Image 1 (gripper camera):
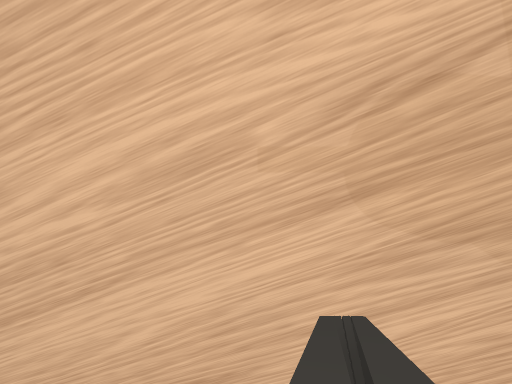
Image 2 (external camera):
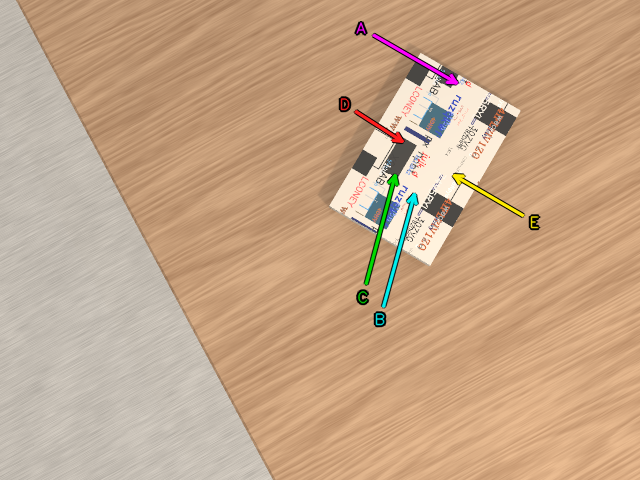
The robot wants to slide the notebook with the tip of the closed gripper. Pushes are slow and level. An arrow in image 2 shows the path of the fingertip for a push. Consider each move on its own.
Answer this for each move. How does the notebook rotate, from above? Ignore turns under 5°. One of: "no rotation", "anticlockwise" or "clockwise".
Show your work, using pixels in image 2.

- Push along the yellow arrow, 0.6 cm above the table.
Center of mass: (424, 159)
Path: (522, 215) to (454, 175)
Looking along the push, its line passes 0.1 cm right of the center of mass.
That leaves almost no lever to turn it.
Answer: no rotation

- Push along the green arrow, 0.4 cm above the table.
Center of mass: (424, 159)
Path: (366, 283) to (395, 175)
Looking along the push, its line passes 1.8 cm left of the center of mass.
Pushing on the left turns it clockwise.
Answer: clockwise

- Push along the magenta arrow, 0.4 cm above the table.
Center of mass: (424, 159)
Path: (374, 35) to (456, 82)
Looking along the push, its line passes 6.2 cm left of the center of mass.
Pushing on the left turns it clockwise.
Answer: clockwise
